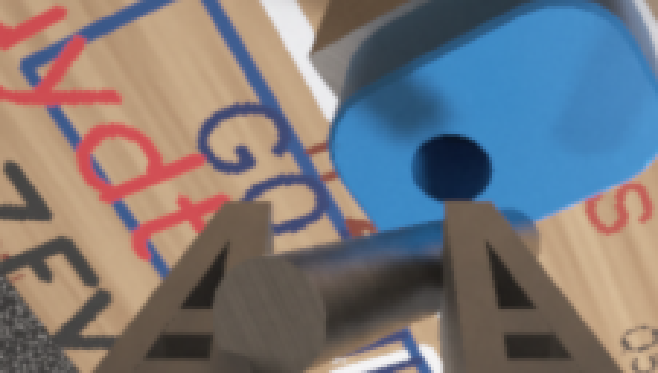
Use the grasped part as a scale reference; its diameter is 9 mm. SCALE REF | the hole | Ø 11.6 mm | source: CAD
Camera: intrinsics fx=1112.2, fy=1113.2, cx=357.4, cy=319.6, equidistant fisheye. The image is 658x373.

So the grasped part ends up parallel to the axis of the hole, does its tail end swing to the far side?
Yes
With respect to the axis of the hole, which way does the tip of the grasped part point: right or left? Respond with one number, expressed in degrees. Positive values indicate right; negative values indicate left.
15
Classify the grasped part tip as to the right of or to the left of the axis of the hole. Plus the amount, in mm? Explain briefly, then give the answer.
Tip at (506, 243), hole at (451, 169)
Gap along the axis ≈ 18.1 mm
Pushed straight in, it lands at (508, 169)
Its miss has a component of 57.0 px right
Scale that way ≈ 7.11 px/mm
Offset = 57.0 / 7.11 = 8.0 mm
Answer: 8.0 mm right
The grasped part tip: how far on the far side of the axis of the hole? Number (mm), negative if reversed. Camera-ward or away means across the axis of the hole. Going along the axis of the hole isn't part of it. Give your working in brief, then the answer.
Tip at (506, 243), hole at (451, 169)
Gap along the axis ≈ 18.1 mm
Pushed straight in, it lands at (508, 169)
Its miss has a component of 4.6 px to the near side
Scale that way ≈ 6.08 px/mm
Offset = 4.6 / 6.08 = 0.8 mm
Answer: -0.8
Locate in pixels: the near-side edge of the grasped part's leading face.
(514, 208)
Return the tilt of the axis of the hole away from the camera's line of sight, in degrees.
31
